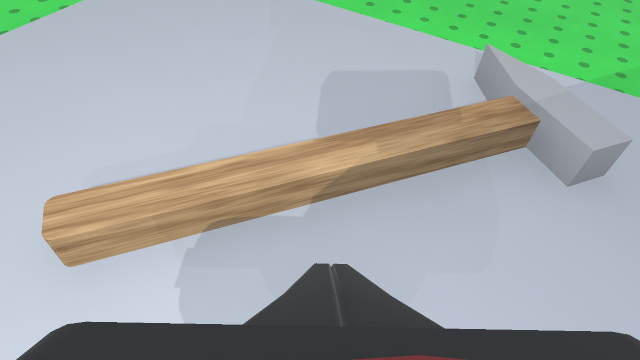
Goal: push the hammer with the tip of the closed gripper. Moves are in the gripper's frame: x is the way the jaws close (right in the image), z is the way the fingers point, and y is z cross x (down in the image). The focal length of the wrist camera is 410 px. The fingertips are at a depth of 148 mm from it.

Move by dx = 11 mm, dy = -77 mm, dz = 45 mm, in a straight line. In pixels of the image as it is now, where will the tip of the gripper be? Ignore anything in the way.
(355, 71)

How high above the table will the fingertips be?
38 mm

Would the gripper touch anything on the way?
No.
